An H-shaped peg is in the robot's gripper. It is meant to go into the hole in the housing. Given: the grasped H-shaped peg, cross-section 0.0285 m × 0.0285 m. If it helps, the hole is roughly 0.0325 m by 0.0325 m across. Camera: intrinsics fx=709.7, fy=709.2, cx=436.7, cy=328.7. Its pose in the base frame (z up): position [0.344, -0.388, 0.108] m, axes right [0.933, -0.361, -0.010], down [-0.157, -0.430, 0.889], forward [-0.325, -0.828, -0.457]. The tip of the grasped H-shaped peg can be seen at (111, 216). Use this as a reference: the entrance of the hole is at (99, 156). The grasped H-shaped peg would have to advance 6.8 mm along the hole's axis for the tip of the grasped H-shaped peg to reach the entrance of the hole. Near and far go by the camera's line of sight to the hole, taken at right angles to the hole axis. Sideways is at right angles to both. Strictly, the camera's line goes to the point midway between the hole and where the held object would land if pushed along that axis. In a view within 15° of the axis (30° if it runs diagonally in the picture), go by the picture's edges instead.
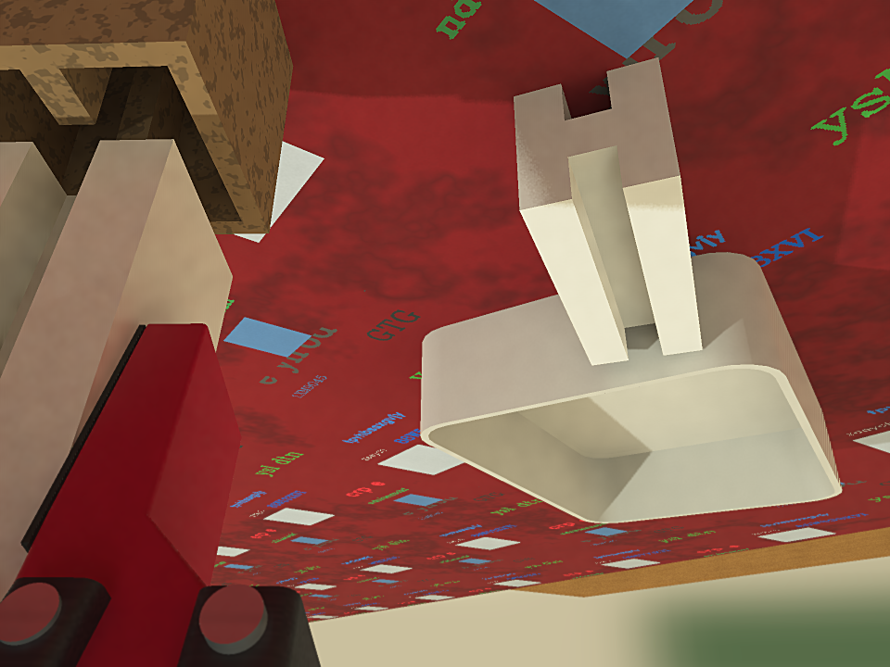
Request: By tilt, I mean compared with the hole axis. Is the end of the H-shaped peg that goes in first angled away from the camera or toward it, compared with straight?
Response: away
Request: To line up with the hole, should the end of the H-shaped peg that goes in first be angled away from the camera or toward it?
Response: toward
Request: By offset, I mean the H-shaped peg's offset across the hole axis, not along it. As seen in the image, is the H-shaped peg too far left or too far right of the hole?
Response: Too far right
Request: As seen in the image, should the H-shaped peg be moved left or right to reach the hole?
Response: Left
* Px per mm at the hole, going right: 7.8
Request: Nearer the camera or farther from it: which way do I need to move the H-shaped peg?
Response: Nearer the camera.
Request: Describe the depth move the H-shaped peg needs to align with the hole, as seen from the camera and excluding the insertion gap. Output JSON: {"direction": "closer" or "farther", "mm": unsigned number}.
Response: {"direction": "closer", "mm": 4}
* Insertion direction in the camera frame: [0.01, -0.89, 0.46]
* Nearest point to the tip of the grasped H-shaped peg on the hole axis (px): (88, 194)
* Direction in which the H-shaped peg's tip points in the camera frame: [0.01, -0.82, 0.57]
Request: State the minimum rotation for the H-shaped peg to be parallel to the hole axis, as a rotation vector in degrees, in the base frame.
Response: [7, -2, 0]
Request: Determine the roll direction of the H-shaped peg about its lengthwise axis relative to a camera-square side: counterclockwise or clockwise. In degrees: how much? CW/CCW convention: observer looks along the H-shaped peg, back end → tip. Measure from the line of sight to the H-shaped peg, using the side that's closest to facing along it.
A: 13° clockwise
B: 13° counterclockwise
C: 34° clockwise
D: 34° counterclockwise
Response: D
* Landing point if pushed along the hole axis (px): (120, 180)
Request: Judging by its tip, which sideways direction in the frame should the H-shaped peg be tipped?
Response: Left
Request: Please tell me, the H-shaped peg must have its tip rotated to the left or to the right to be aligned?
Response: To the left.
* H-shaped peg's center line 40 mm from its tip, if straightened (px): (38, 485)
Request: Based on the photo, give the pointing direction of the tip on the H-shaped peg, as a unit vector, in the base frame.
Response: [-0.04, -0.12, -0.99]
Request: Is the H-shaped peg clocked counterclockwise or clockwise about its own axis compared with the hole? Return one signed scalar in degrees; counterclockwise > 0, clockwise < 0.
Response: 0
